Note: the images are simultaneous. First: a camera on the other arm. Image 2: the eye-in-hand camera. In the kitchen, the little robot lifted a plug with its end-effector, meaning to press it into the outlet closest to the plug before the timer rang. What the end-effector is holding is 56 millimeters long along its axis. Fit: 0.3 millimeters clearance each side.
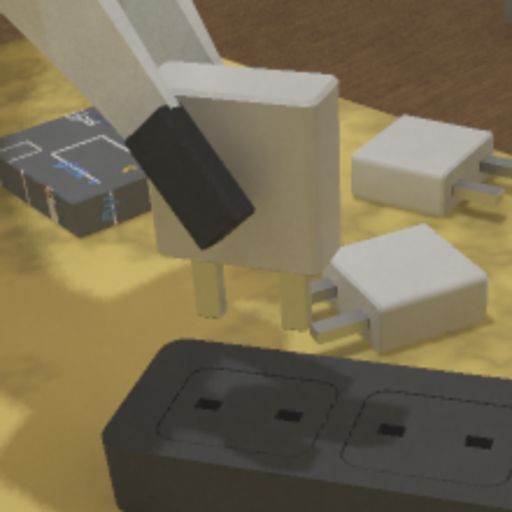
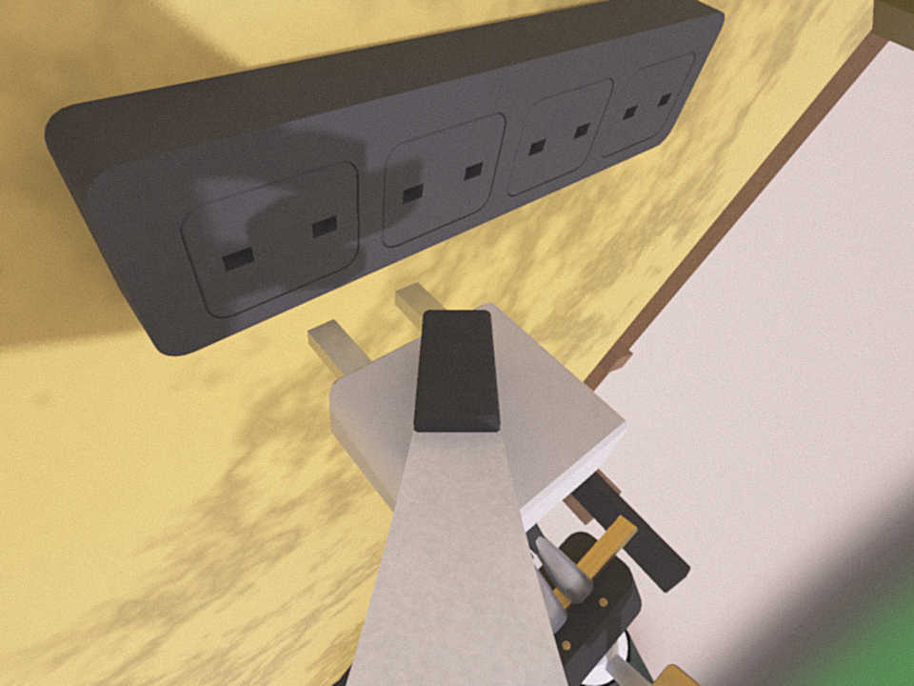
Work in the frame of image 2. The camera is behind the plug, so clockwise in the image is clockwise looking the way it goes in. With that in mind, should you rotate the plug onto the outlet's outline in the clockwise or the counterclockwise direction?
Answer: Rotate it in the counterclockwise direction.
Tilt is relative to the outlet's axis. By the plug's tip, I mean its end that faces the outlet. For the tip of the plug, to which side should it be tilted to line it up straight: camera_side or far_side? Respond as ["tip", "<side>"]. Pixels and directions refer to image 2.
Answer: ["tip", "camera_side"]
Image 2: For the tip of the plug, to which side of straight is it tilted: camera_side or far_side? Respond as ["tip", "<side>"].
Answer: ["tip", "far_side"]
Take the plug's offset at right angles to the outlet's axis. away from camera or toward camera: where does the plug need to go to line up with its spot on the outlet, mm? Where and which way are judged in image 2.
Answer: toward camera, 3 mm
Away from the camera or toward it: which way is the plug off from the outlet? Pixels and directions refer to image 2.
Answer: away
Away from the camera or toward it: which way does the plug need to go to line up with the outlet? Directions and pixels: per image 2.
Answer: toward
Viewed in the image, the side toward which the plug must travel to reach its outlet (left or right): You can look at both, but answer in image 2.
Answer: Left
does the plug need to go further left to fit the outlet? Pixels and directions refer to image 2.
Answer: yes
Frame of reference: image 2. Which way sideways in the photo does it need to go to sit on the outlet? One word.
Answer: left
